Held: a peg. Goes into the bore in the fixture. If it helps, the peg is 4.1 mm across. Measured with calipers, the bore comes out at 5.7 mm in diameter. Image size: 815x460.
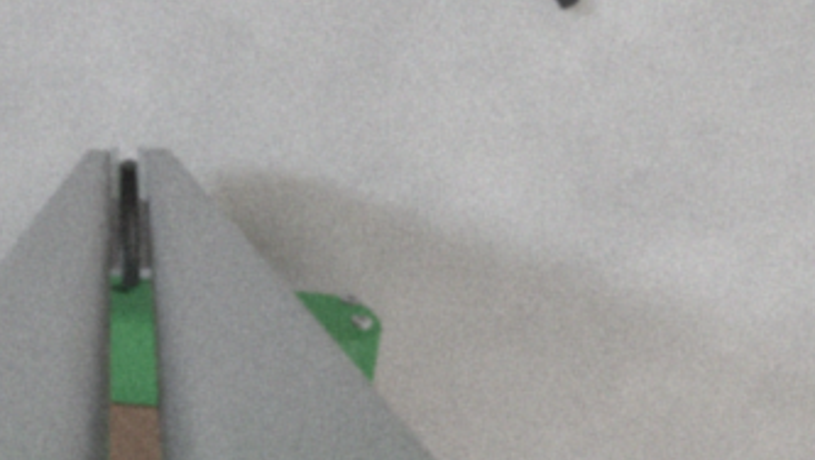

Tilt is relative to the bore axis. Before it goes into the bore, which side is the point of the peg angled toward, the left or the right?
It's angled toward the right.
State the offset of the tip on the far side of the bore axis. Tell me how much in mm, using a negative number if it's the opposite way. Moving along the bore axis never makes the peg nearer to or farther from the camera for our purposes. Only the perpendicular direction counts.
2.1
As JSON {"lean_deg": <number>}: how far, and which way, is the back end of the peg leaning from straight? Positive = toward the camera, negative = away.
{"lean_deg": 8}
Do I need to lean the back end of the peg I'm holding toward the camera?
No.
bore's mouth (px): [125, 288]
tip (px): [131, 282]
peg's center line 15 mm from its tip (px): [129, 218]
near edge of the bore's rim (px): [124, 294]
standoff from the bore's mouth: 0.5 mm
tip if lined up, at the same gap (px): [125, 286]
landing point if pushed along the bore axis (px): [130, 285]
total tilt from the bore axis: 9°
